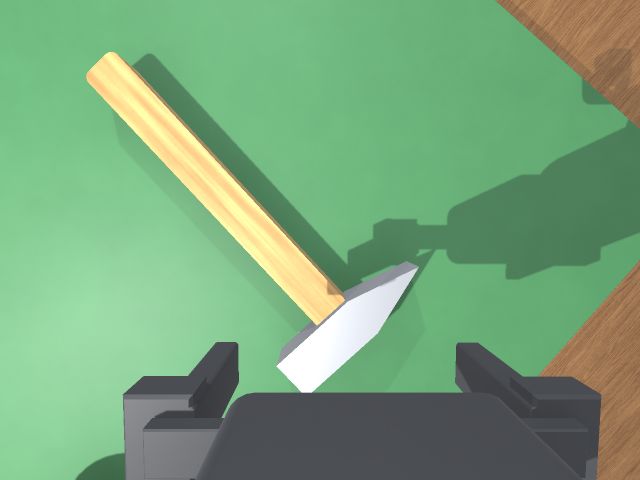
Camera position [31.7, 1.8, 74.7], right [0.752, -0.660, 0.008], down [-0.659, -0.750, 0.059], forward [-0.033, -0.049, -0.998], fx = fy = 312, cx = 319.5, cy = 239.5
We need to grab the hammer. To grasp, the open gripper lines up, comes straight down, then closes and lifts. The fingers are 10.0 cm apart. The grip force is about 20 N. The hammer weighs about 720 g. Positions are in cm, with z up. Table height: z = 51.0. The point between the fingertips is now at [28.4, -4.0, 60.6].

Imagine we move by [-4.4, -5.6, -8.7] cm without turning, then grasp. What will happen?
The fingers miss it, and close on air.

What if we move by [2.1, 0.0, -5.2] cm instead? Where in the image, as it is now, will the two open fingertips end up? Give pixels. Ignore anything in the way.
[285, 303] and [444, 304]

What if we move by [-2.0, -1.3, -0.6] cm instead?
[229, 402] and [435, 402]

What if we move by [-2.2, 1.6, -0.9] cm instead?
[187, 359] and [391, 359]

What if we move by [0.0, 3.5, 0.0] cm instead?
[186, 306] and [406, 307]
